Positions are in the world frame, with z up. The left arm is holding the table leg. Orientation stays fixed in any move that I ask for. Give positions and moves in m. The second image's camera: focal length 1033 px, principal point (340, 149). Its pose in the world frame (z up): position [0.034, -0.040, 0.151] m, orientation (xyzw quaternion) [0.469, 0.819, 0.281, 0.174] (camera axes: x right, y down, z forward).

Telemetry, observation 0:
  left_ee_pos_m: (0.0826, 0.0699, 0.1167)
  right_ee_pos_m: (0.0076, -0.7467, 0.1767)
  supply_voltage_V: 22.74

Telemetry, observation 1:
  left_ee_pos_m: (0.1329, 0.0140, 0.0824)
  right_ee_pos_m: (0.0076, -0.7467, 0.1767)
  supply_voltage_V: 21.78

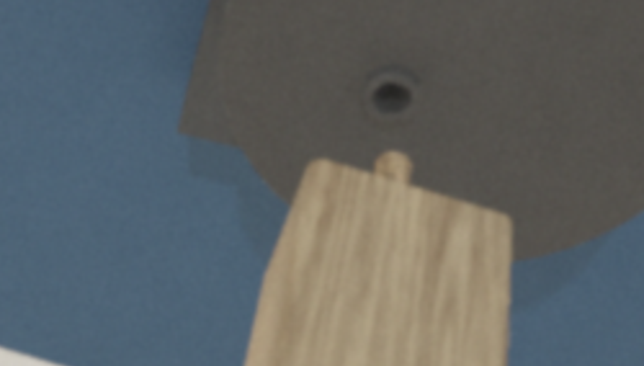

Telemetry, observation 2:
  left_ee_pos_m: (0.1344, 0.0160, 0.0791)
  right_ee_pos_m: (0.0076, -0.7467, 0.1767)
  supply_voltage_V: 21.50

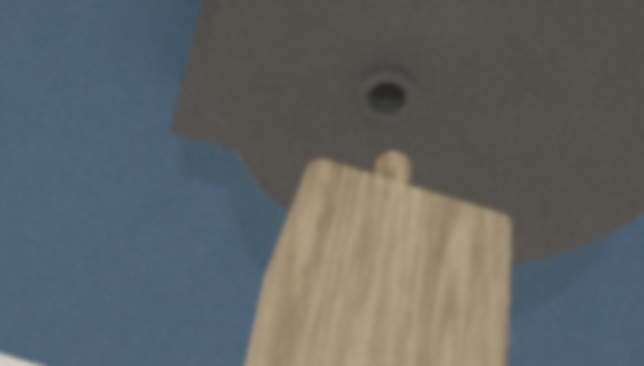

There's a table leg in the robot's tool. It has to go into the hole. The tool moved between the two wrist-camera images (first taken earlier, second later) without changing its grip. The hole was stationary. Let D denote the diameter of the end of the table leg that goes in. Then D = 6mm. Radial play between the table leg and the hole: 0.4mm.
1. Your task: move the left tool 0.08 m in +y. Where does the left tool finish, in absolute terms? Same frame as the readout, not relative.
(0.1344, 0.0960, 0.0791)
